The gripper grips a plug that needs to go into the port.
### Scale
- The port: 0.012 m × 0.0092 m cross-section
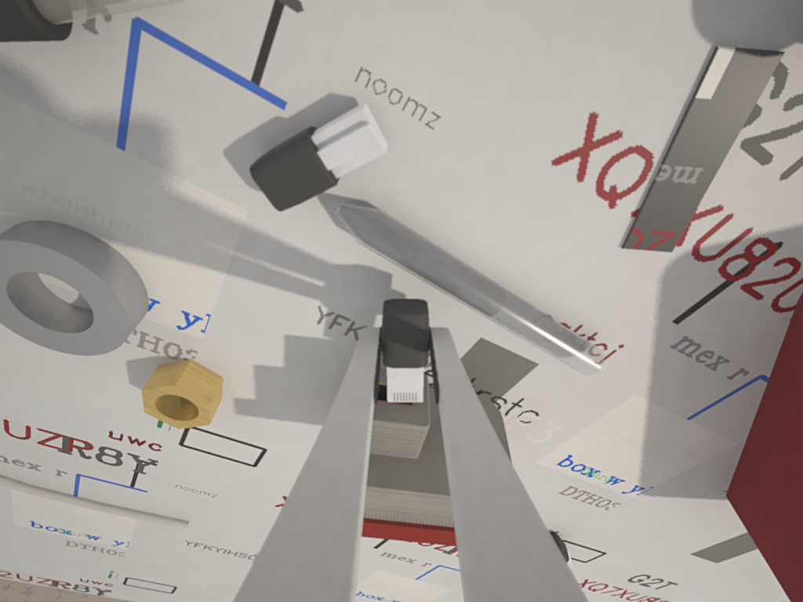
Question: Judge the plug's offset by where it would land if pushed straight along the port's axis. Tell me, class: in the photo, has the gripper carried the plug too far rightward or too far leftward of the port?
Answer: It has carried it too far rightward.
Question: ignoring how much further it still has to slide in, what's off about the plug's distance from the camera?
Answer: it's too close
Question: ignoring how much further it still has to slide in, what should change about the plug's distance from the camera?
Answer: make it farther
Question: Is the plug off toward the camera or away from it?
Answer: toward
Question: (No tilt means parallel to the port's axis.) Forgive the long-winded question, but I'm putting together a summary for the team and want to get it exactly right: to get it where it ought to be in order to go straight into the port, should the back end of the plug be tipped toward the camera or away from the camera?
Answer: Toward
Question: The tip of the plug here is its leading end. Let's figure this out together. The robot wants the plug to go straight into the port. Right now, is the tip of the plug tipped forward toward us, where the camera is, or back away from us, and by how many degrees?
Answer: Forward toward us, 12 degrees.
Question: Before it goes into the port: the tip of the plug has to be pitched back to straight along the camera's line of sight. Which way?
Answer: Away from the lens
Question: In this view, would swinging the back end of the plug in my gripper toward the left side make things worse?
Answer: Yes
